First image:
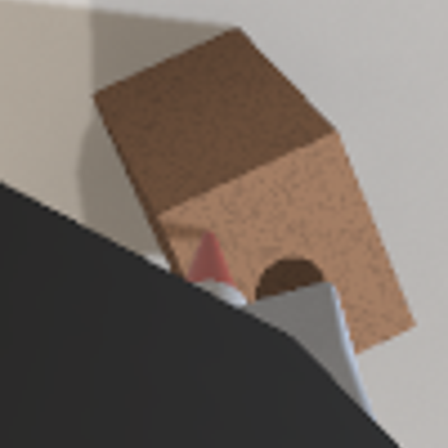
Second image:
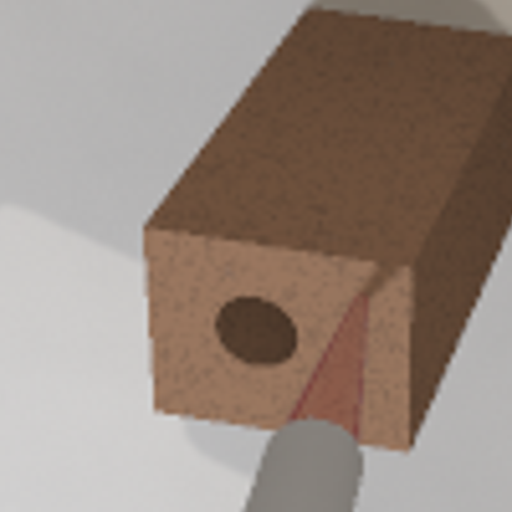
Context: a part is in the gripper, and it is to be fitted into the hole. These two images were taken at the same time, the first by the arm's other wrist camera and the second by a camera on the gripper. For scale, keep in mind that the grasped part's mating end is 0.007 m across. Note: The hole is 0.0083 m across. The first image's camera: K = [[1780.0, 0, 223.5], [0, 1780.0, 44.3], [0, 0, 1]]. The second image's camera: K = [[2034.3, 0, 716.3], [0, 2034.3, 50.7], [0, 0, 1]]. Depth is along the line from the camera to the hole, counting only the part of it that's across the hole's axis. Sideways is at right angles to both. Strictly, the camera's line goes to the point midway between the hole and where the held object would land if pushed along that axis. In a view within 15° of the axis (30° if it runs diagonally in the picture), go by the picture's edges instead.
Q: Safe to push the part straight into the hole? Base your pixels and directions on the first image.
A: No. Swing the part's back end 12 deg to the right and 6 deg toward the bottom of the picture, pivoting on its leading end. Shift the part 9.5 mm to the right and 7.6 mm toward the bottom of the picture. Then push it straight in.

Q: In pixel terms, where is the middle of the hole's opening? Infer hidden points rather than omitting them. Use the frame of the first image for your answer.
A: [290, 291]

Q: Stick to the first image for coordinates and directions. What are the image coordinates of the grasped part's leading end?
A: [208, 236]

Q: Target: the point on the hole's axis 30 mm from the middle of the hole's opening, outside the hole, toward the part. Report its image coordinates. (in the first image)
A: [370, 408]

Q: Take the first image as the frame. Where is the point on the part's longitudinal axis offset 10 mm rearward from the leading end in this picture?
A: [208, 261]

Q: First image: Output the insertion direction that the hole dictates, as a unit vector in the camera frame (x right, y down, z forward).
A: [-0.22, -0.25, 0.94]

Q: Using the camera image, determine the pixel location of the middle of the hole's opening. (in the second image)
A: [256, 332]

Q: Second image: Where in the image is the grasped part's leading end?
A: [361, 299]

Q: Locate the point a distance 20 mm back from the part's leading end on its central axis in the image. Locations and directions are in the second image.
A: [331, 401]

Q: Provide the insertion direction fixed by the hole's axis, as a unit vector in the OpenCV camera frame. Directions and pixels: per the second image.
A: [0.15, -0.45, 0.88]

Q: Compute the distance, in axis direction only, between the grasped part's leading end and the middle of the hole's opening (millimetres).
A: 0.3 mm

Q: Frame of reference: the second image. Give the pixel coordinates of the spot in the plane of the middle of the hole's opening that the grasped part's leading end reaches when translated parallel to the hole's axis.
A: [362, 297]

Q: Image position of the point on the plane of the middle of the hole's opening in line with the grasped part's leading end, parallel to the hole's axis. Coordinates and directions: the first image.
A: [208, 235]
